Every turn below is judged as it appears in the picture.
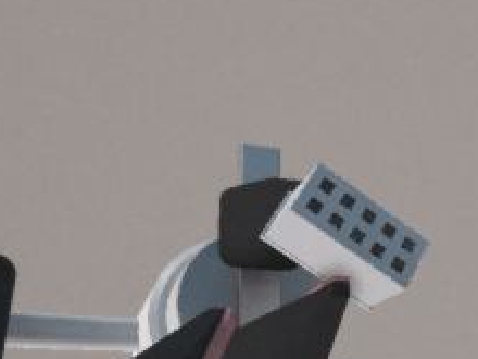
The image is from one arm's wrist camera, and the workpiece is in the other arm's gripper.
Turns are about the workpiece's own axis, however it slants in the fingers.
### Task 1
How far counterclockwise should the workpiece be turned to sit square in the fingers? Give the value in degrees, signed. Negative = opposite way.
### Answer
31
